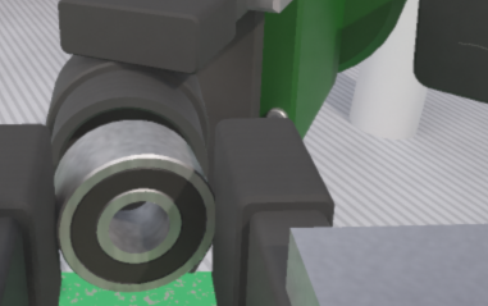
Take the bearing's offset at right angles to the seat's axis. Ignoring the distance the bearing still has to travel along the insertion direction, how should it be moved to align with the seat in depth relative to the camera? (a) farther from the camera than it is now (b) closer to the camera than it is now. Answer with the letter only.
a

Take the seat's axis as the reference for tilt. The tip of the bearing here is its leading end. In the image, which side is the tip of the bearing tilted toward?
Left

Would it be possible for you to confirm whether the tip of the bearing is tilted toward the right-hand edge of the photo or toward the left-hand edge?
It is tilted toward the left-hand edge.
